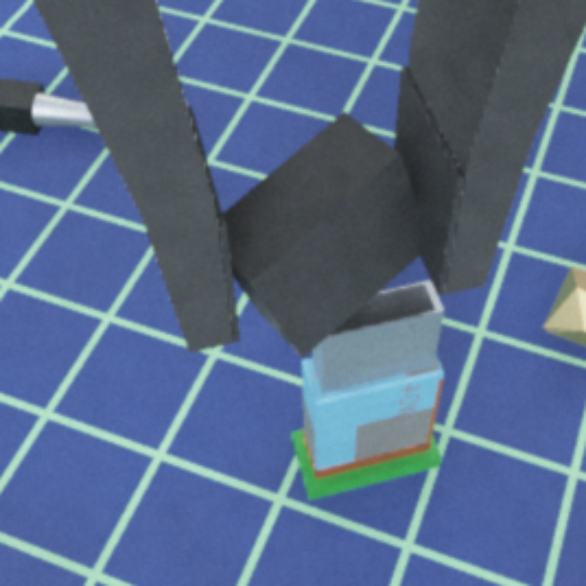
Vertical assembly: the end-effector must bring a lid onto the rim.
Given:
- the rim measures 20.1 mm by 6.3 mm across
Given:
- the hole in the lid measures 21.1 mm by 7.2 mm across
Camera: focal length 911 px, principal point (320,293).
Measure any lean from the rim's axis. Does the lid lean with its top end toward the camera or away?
toward

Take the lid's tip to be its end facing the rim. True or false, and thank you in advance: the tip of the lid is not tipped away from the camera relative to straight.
False

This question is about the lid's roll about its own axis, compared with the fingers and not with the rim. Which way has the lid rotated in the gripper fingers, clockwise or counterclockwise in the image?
Counterclockwise

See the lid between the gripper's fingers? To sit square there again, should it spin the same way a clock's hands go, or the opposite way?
It should spin the same way as a clock's hands, by 22°.

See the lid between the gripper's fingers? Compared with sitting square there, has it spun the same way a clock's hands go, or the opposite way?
It has spun the opposite way to a clock's hands, by 22°.

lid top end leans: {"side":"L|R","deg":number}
{"side":"L","deg":16}

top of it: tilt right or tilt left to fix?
right

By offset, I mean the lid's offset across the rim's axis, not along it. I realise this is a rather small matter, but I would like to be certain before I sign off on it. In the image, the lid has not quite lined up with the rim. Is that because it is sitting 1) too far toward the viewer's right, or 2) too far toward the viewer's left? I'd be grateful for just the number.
2

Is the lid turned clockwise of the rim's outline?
No.

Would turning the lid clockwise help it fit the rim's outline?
Yes.

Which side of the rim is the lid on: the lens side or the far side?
the lens side

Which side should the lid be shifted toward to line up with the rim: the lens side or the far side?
the far side
